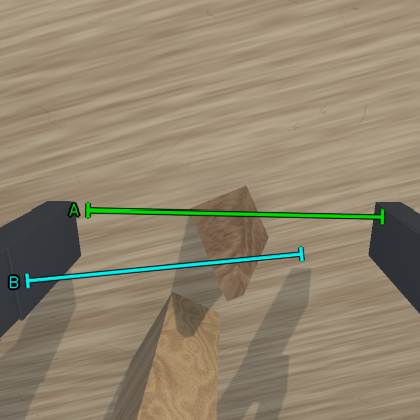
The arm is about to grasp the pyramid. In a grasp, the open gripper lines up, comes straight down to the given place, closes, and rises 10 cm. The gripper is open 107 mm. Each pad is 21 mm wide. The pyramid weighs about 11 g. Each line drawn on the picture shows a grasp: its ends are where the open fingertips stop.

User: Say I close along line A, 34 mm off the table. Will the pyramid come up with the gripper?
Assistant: No.
